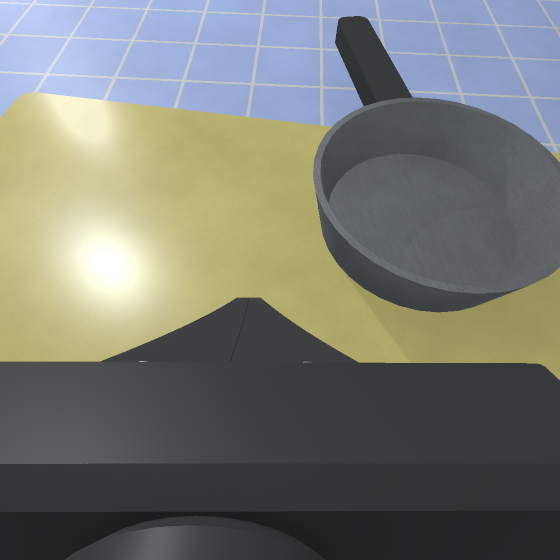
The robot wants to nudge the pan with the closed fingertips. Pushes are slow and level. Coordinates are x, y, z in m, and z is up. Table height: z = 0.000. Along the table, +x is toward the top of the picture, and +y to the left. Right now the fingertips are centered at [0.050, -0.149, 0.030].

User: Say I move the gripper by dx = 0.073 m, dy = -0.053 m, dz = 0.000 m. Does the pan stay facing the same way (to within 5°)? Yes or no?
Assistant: No
